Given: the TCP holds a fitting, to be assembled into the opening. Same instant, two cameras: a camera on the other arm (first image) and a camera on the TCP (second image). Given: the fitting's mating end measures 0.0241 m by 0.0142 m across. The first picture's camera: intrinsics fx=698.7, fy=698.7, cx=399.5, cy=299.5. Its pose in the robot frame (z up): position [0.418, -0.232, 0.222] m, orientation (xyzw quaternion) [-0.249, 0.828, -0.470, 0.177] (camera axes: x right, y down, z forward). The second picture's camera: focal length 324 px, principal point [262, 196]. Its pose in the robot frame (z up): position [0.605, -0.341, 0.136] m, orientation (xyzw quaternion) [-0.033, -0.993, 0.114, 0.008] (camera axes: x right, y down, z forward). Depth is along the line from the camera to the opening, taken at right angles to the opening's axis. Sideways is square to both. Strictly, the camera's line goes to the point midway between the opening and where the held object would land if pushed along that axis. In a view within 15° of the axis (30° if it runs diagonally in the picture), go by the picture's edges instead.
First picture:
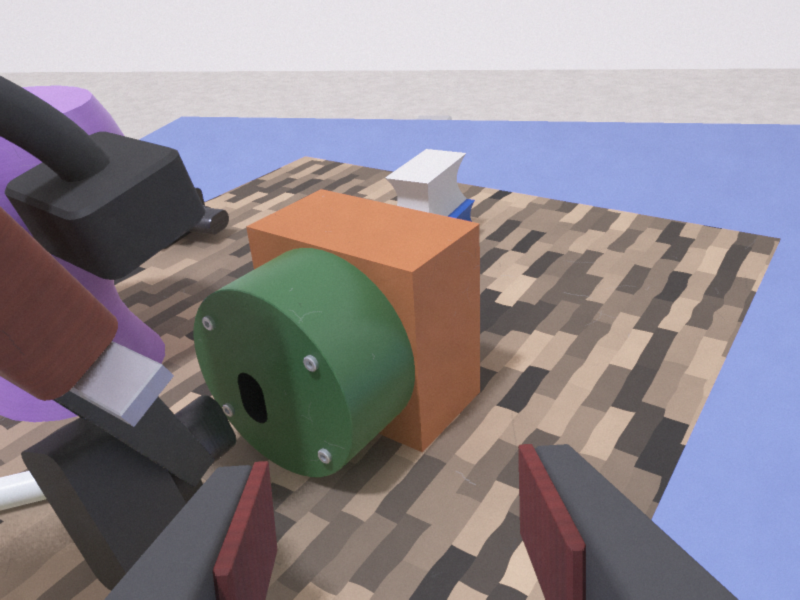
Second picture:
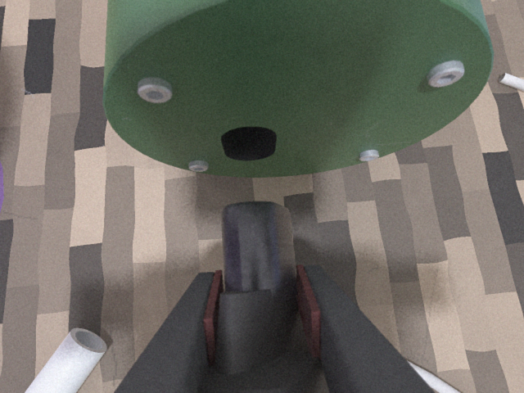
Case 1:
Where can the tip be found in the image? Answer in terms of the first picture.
[218, 420]
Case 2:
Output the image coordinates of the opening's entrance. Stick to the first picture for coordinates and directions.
[252, 398]
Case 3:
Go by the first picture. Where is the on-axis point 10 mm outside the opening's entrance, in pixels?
[234, 411]
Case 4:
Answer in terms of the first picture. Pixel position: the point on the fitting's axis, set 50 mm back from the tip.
[107, 505]
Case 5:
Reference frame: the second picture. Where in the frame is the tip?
[257, 209]
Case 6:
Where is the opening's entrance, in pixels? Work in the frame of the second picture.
[249, 145]
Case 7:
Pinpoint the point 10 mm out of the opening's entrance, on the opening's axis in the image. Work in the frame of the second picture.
[251, 180]
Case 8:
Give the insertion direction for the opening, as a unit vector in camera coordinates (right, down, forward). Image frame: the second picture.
[-0.07, -0.97, 0.23]
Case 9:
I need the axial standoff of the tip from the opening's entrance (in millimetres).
18 mm
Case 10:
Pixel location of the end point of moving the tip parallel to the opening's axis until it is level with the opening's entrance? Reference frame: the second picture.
[252, 142]
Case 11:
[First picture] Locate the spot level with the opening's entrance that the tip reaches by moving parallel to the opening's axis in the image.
[253, 394]
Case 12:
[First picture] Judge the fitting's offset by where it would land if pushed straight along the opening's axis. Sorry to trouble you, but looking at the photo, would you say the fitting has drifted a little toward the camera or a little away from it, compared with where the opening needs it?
toward
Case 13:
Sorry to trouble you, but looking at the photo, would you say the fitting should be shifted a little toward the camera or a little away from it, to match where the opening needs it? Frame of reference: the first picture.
away
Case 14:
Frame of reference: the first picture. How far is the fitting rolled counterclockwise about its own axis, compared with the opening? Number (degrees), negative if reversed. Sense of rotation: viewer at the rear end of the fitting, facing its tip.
+22
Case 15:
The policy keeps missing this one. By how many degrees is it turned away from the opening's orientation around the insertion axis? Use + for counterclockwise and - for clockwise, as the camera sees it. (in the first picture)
22°
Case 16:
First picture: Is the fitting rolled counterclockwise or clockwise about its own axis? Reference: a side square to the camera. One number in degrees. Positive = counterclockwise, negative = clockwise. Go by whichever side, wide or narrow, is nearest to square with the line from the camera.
-21
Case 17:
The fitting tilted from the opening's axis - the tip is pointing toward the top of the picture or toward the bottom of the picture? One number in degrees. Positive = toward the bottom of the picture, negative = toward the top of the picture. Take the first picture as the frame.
-1
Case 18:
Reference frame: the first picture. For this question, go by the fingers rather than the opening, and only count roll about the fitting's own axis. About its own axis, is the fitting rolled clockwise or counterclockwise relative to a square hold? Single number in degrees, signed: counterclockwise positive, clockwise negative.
+22
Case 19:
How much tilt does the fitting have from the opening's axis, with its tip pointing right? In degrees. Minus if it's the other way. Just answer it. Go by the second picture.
-1
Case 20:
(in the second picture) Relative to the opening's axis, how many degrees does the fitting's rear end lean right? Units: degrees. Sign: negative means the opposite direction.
+1
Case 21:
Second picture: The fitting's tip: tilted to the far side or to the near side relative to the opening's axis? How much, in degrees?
Near side, 1°
